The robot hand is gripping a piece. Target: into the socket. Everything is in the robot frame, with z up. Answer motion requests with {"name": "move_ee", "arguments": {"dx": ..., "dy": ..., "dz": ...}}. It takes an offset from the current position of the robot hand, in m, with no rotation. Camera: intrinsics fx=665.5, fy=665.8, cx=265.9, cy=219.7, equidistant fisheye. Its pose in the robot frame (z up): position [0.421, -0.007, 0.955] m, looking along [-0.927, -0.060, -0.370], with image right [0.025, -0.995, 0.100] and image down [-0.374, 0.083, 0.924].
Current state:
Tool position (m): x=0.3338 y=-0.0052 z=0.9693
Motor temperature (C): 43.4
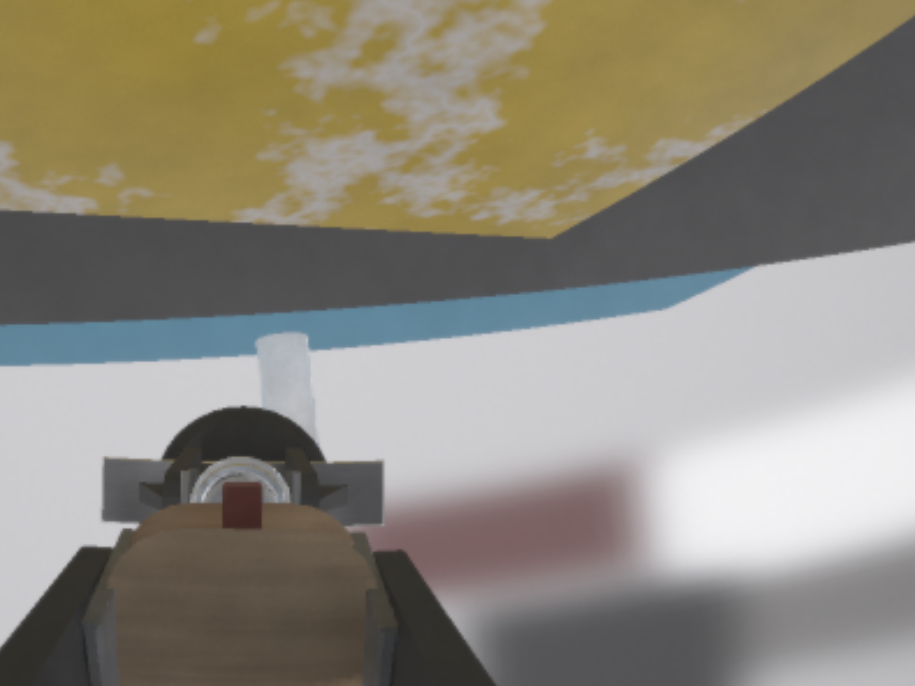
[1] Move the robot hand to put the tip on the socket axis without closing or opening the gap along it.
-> {"name": "move_ee", "arguments": {"dx": 0.0000, "dy": 0.0001, "dz": 0.0003}}

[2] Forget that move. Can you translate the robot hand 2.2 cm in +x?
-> {"name": "move_ee", "arguments": {"dx": 0.0220, "dy": 0.0000, "dz": 0.0000}}
